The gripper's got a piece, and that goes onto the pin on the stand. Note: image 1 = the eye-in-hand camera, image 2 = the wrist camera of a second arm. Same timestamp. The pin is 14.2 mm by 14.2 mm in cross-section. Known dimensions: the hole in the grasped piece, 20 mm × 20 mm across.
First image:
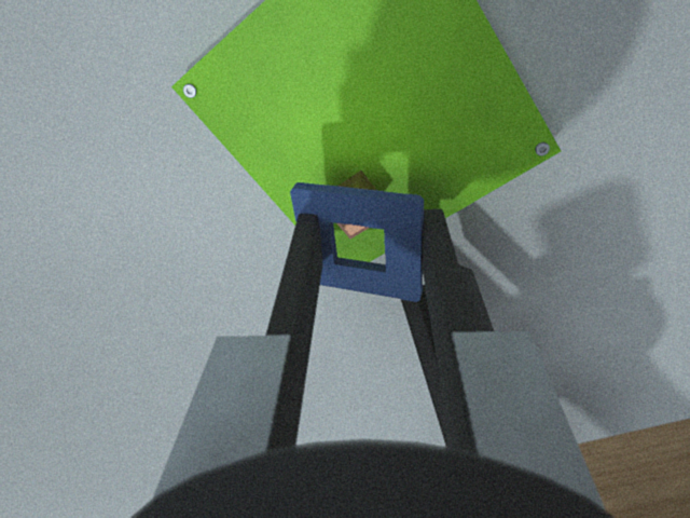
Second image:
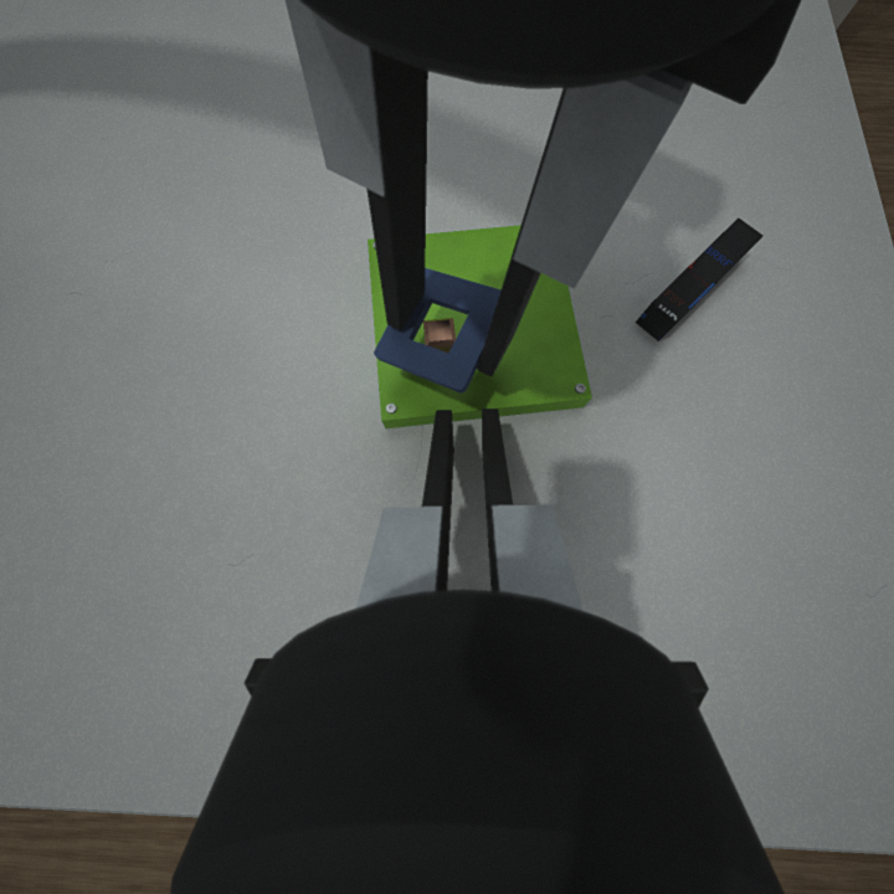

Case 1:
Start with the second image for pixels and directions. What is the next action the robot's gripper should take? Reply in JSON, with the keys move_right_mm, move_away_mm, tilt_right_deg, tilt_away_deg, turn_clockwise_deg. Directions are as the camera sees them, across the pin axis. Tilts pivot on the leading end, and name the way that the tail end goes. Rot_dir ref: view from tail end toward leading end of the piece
{"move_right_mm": -0.9, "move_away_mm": 5.0, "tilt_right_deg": 16, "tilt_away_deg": 1, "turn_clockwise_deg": -34}
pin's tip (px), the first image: (353, 219)
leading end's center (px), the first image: (361, 240)
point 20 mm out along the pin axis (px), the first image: (349, 247)
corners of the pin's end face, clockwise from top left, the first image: (334, 216), (356, 202), (372, 222), (350, 235)
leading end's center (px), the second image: (441, 330)
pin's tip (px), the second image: (439, 330)
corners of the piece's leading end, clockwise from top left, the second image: (421, 271), (512, 298), (464, 394), (376, 359)
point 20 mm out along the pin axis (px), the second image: (438, 304)
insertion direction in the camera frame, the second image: [0.00, 0.24, 0.97]
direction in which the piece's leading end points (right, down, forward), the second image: [0.28, 0.21, 0.94]
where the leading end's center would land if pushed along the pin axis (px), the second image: (441, 340)
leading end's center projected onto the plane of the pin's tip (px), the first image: (362, 228)
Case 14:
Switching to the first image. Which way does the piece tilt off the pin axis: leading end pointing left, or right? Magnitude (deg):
right, 12.0°
